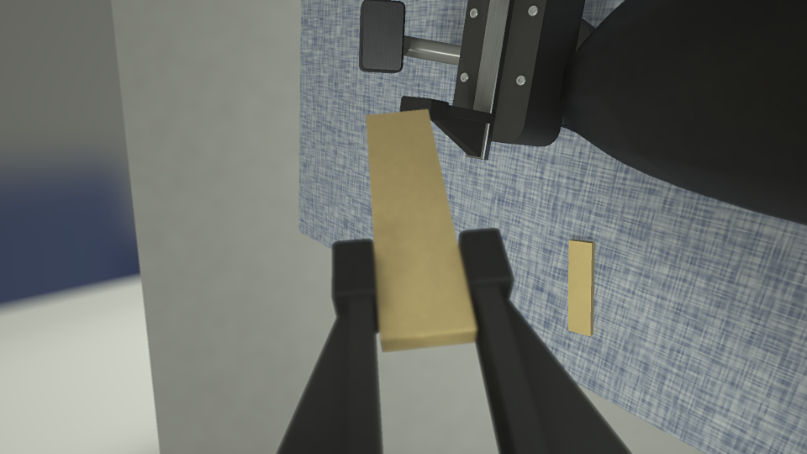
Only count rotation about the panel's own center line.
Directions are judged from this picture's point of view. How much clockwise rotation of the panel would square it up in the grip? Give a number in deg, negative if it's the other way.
1.5
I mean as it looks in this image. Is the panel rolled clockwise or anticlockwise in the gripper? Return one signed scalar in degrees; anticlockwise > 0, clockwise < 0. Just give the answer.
1.5
